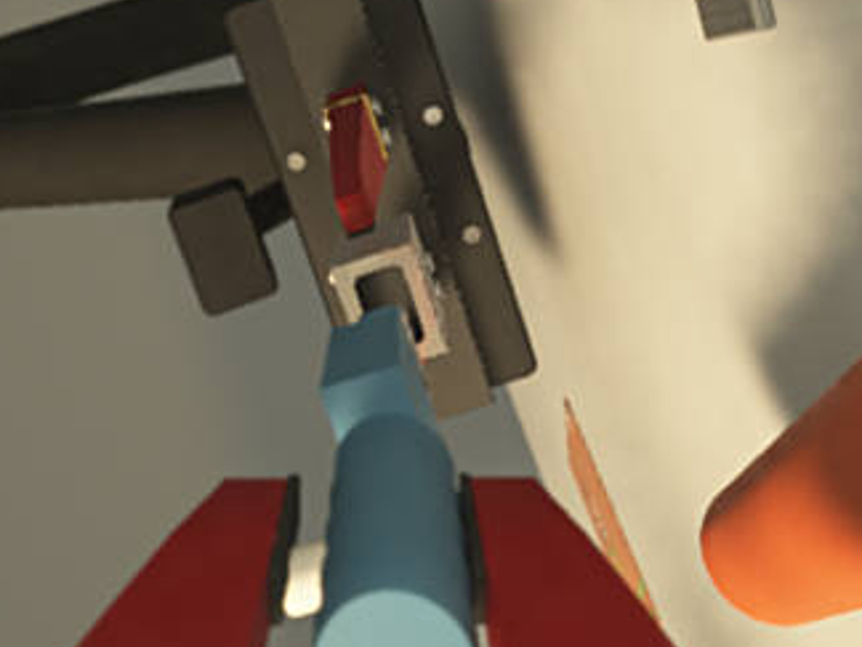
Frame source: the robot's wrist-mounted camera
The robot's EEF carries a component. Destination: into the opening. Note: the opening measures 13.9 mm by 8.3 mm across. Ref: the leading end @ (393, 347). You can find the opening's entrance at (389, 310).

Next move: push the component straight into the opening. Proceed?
Not yet. Shift the component 0.8 mm to the left. Then slide it straight in.

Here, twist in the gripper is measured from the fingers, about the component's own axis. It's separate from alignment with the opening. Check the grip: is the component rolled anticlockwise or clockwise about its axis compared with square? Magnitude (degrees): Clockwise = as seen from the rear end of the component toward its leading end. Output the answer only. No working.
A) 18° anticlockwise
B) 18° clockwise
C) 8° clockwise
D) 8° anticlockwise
A
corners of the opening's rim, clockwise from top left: (352, 279), (399, 263), (426, 340), (379, 355)
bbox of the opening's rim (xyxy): [352, 263, 426, 355]
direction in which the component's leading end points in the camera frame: [0.02, -0.18, 0.98]
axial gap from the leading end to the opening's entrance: 18.4 mm
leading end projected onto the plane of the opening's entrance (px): (394, 310)
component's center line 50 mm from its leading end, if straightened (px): (392, 516)
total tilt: 0°
